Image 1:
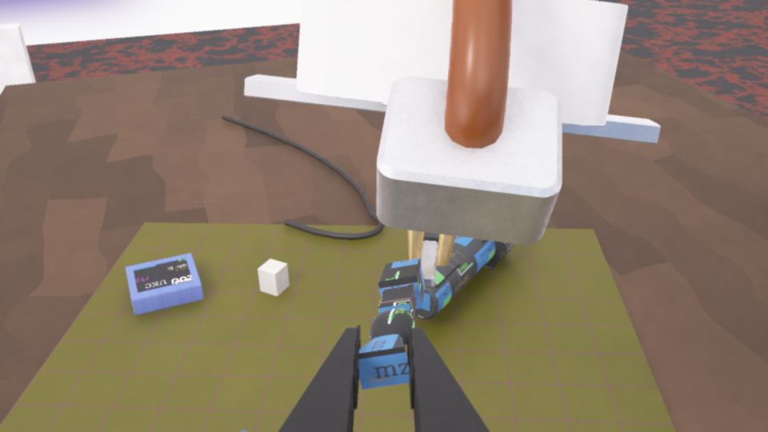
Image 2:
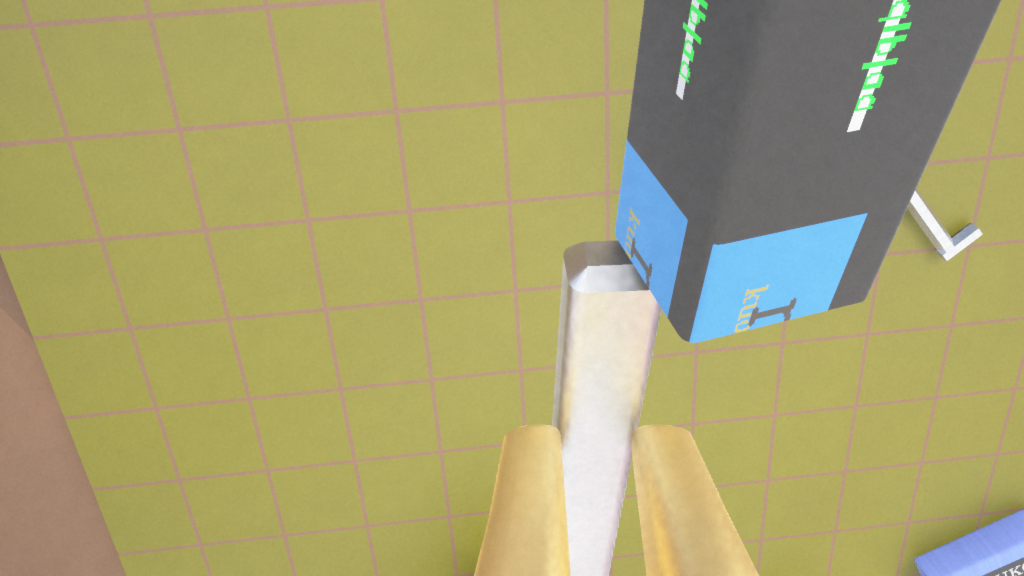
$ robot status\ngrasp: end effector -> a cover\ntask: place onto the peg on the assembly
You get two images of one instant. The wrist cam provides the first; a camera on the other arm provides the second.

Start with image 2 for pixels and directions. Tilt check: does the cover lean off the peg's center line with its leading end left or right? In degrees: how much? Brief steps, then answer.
Leading end at (734, 266)
10 mm back along its center line: (775, 116)
If it were straight, that would be at (775, 116)
The difference has a component of 0.2 px right
At about 21.06 px/mm, that's 0.2 / 21.06 = 0.0 mm
Its rear end leans asin(0.0 / 10) = 0° that way
Answer: 0°
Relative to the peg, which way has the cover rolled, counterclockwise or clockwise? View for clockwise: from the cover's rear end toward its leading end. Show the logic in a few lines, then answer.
Across its leading end, its midline runs from (644, 286) to (819, 247)
Matched to the peg, that would run from (637, 270) to (830, 262)
So it's rolled about 14° counterclockwise
Answer: counterclockwise
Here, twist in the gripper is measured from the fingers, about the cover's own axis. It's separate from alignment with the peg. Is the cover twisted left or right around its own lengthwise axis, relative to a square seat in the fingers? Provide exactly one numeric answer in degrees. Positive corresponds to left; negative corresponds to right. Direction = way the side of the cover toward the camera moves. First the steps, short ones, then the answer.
Across its leading end, its midline runs from (644, 286) to (819, 247)
Square in the fingers, that would run from (638, 273) to (828, 259)
So it's rolled about 11° right
Answer: -11
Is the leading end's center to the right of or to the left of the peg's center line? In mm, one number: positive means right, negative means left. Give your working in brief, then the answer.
Leading end at (734, 266), peg at (616, 252)
Gap along the axis ≈ 0.2 mm
Pushed straight on, it lands at (733, 268)
Its miss has a component of 118.4 px right
Scale that way ≈ 17.27 px/mm
Offset = 118.4 / 17.27 = 6.9 mm
Answer: +6.9
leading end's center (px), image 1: (404, 275)
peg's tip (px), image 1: (425, 282)
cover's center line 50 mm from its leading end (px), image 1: (391, 332)
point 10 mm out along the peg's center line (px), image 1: (424, 292)
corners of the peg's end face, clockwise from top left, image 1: (419, 278), (431, 279), (431, 286), (419, 285)
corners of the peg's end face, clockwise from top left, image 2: (582, 241), (643, 239), (650, 263), (587, 266)
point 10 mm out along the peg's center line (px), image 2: (635, 104)
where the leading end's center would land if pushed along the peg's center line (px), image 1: (404, 275)
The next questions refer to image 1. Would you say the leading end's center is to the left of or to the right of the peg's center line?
left
